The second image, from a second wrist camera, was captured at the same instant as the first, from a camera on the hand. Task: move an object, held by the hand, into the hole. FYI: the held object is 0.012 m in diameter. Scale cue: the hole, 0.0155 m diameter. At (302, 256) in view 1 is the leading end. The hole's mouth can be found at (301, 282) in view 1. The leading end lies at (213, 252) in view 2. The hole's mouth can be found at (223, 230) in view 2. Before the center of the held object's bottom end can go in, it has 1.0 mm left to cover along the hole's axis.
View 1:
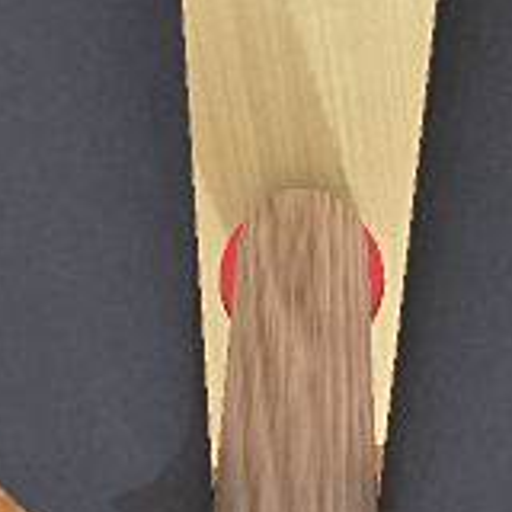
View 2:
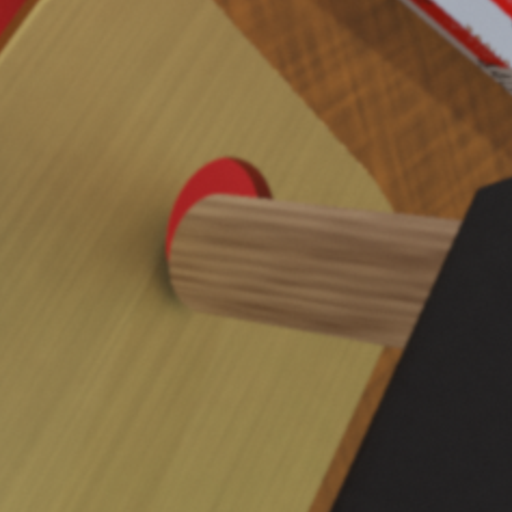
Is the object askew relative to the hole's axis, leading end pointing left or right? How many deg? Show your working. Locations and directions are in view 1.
Leading end at (302, 256)
30 mm back along its center line: (297, 421)
If it were straight, that would be at (297, 421)
The difference has a component of 0.0 px right
At about 12.83 px/mm, that's 0.0 / 12.83 = 0.0 mm
Its tail end leans asin(0.0 / 30) = 0° that way
Final answer: 0°
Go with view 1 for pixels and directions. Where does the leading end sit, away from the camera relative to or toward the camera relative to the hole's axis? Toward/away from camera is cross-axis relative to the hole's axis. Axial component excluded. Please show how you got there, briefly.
View 1: leading end at (302, 256), hole at (301, 282)
View 2: leading end at (213, 252), hole at (223, 230)
Let g be the gap along the axis, d the offset away from view 1's camera, and s the offset to the right in view 1
s ≈ 0.0 mm
In view 1 it looks -2.2 mm out along the axis: 0.41 g + 0.91 d = -2.2
In view 2 it looks -0.6 mm out along the axis: 0.69 g + 0.44 d - 0.58 s = -0.6
Solving: g = 0.9 mm, d = -2.8 mm
Final answer: toward
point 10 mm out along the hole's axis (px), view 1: (300, 332)
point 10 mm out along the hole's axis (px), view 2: (290, 239)
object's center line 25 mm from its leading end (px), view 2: (394, 279)
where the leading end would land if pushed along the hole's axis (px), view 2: (207, 251)
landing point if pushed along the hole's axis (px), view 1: (302, 251)
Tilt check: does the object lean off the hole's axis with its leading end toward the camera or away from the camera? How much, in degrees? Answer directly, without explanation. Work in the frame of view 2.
0°
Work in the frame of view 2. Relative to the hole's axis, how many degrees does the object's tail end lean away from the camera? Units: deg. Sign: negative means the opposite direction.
0
